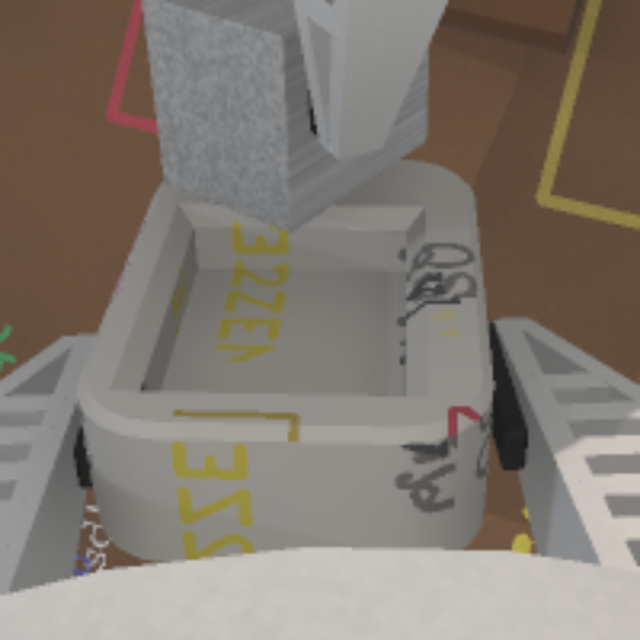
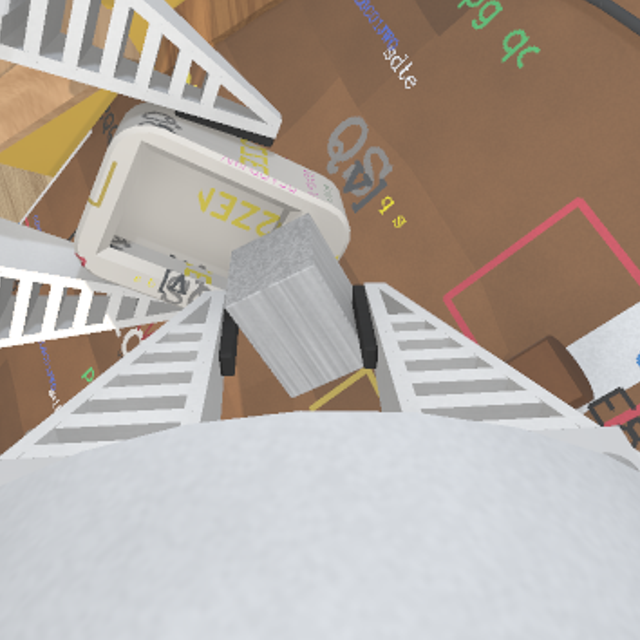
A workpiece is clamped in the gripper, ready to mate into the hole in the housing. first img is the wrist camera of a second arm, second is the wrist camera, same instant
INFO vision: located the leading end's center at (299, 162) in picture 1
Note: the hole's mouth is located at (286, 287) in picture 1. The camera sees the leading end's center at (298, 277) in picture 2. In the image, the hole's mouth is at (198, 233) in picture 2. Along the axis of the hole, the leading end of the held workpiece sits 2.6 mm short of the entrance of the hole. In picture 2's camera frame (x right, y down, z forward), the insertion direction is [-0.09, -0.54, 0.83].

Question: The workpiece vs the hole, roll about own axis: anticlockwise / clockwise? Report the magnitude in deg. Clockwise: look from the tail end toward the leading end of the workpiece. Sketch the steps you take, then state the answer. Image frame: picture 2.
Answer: Across its leading end, its midline runs from (262, 294) to (336, 259)
Matched to the hole, that would run from (279, 308) to (318, 243)
So it's rolled about 34° clockwise
So: 34 deg clockwise

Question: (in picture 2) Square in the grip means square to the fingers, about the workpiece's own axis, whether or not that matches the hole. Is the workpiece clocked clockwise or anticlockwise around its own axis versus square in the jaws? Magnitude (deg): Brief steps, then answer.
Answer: Across its leading end, its midline runs from (262, 294) to (336, 259)
Square in the fingers, that would run from (256, 279) to (341, 275)
So it's rolled about 26° anticlockwise
So: 26 deg anticlockwise

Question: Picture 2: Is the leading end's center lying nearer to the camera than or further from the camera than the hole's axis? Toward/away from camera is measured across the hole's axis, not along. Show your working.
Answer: Picture 2: leading end at (298, 277), hole at (198, 233)
Picture 1: leading end at (299, 162), hole at (286, 287)
Let g be the gap along the axis, d the offset away from picture 2's camera, and s the offset to the right in picture 2
s ≈ 21.4 mm
In picture 2 it looks 6.5 mm out along the axis: 0.48 g + 0.87 d - 0.14 s = 6.5
In picture 1 it looks 14.6 mm out along the axis: 0.85 g + 0.17 d + 0.5 s = 14.6
Solving: g = 2.7 mm, d = 9.4 mm
So: Further

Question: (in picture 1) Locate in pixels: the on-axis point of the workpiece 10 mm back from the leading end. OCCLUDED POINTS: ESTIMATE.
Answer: (295, 83)

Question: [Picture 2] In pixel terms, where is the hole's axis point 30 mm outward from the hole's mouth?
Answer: (188, 316)

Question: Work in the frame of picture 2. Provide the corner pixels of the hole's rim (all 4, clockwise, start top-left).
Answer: (147, 153), (290, 215), (242, 301), (107, 251)

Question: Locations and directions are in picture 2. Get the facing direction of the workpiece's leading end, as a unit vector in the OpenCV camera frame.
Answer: [-0.05, -0.53, 0.85]

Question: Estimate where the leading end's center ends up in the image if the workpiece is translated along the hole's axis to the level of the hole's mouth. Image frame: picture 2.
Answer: (297, 271)

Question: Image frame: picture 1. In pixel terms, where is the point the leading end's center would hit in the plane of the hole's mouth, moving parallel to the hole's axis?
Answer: (299, 182)
